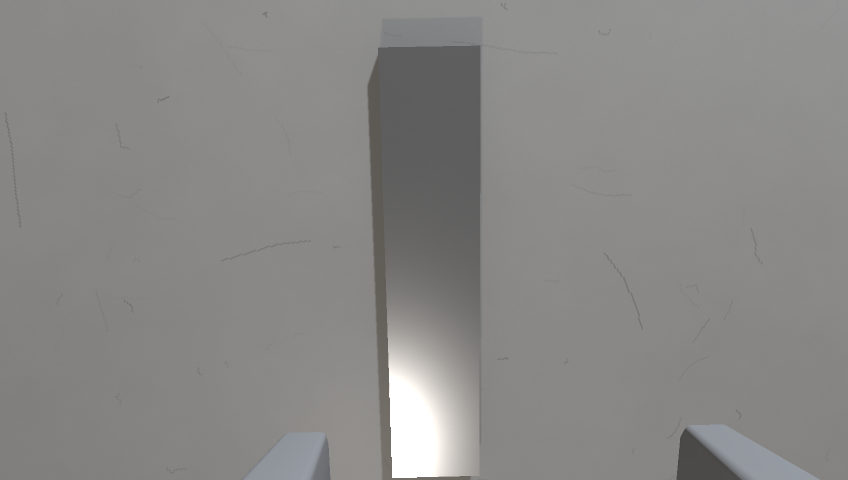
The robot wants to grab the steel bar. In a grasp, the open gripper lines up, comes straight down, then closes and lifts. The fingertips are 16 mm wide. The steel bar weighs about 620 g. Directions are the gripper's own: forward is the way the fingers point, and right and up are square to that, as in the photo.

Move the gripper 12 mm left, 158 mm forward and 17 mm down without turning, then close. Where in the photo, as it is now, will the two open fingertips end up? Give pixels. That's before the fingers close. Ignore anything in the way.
(352, 276) and (490, 274)

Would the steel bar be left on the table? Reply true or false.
false
